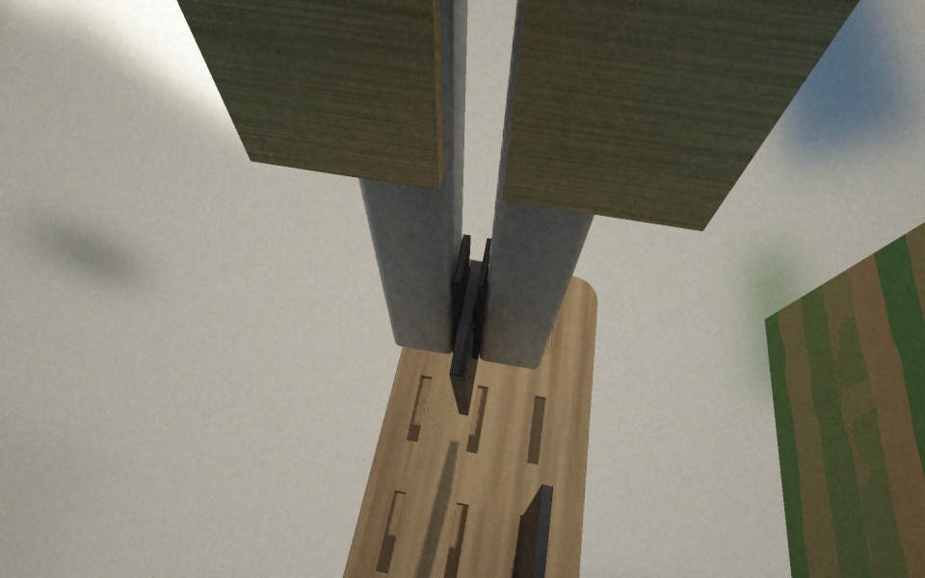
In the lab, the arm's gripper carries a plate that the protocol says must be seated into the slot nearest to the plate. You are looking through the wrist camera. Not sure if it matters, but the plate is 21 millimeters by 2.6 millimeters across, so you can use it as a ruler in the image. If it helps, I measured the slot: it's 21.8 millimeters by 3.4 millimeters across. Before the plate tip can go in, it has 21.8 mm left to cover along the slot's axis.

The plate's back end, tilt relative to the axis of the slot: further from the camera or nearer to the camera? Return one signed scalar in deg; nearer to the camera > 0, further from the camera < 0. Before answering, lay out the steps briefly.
If it were straight, the plate would be seen about 23° from end-on
It's seen about 9° from end-on
Its back end leans 23 - 9 = 14° nearer to the camera, so its tip points further from the camera
Answer: 14
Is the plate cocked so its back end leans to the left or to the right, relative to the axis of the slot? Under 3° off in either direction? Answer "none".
none
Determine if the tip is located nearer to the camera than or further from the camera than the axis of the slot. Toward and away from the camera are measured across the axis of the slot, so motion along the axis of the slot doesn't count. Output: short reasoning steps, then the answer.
Tip at (470, 378), slot at (477, 418)
Gap along the axis ≈ 21.8 mm
Pushed straight in, it lands at (467, 404)
Its miss has a component of 12.5 px further from the camera
Scale that way ≈ 3.03 px/mm
Offset = 12.5 / 3.03 = 4.1 mm
Answer: Further
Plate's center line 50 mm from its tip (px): (468, 340)
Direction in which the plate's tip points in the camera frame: [0.02, 0.30, 0.95]
